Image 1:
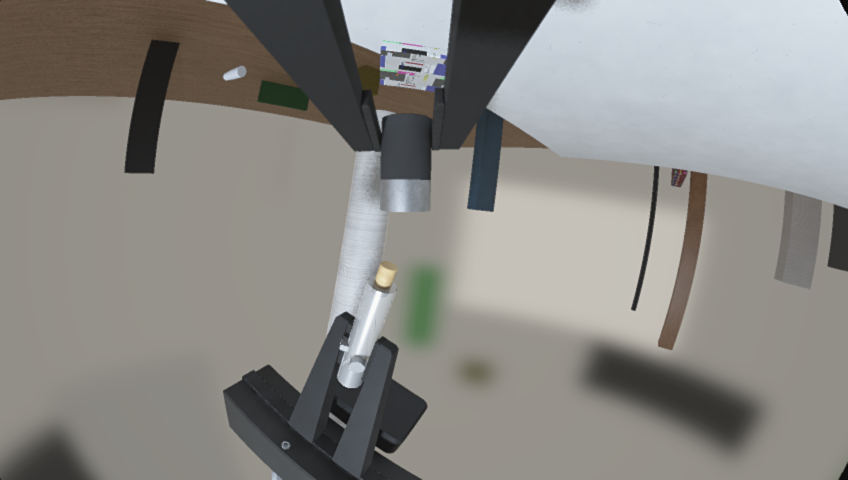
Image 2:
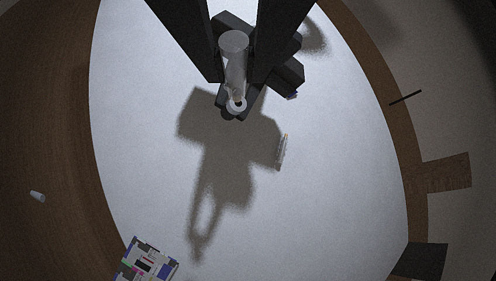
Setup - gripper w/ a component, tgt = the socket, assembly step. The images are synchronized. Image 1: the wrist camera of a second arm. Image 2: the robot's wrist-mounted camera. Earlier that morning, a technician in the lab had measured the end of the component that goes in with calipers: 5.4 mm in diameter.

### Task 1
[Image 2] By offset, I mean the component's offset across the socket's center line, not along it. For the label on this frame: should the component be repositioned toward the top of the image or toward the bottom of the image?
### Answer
Top
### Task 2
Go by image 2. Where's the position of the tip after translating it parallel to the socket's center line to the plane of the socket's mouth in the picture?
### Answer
(228, 107)
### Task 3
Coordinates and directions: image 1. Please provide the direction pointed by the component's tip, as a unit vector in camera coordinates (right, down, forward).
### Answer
[0.34, -0.88, -0.34]
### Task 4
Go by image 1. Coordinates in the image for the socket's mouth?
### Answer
(405, 210)
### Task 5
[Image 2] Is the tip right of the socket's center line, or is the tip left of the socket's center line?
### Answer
left
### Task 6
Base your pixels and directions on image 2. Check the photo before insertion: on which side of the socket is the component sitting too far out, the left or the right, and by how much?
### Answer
The left, 7.3 mm
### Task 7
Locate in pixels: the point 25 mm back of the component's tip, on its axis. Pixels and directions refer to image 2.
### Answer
(235, 78)
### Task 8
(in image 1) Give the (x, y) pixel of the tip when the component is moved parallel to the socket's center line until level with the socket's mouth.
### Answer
(389, 207)
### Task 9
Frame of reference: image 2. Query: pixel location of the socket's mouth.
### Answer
(238, 102)
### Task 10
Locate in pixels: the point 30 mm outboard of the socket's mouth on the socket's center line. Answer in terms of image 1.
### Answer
(404, 316)
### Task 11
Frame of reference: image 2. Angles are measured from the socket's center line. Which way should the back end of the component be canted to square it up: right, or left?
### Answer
It should be canted right.
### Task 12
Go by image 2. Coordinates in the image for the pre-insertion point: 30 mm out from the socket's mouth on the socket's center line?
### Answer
(257, 84)
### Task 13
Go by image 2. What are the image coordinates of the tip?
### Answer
(237, 98)
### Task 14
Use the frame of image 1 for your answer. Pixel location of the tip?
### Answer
(389, 265)
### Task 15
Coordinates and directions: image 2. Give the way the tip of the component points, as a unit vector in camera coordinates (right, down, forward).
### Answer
[-0.02, 0.14, 0.99]
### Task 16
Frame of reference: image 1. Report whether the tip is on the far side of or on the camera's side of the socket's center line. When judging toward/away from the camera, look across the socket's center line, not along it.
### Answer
far side
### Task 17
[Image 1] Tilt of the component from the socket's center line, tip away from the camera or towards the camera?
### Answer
towards
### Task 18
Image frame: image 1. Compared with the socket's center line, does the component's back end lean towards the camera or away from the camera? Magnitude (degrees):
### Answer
12° away
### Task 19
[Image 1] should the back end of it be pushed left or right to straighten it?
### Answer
right
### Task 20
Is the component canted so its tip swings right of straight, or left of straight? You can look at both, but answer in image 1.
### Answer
Right
